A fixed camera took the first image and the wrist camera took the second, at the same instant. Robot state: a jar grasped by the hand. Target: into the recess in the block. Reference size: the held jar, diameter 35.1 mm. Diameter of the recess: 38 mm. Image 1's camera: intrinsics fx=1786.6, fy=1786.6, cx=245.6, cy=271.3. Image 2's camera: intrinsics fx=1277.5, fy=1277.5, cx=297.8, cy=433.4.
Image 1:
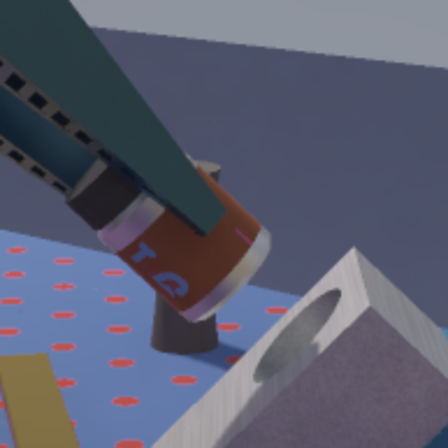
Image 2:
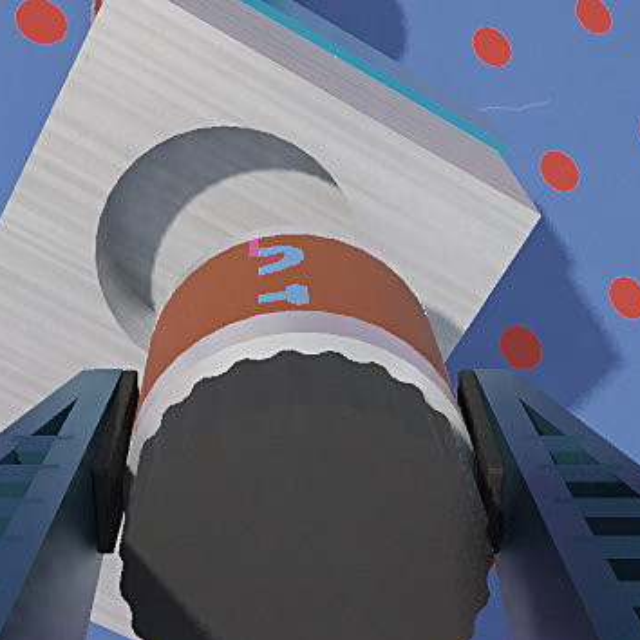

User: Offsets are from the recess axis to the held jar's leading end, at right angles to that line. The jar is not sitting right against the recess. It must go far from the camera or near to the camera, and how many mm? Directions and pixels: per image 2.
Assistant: Near to the camera, by 3.5 mm.
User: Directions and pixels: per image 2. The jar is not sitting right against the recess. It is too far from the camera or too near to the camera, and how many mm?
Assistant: Too far from the camera, by 3.5 mm.
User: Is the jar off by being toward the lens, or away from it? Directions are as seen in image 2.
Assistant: Away from the lens, 3.5 mm.
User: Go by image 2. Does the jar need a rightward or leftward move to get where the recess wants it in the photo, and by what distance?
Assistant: Leftward, 9.2 mm
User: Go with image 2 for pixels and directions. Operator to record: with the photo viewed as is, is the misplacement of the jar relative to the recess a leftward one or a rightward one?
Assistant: Rightward
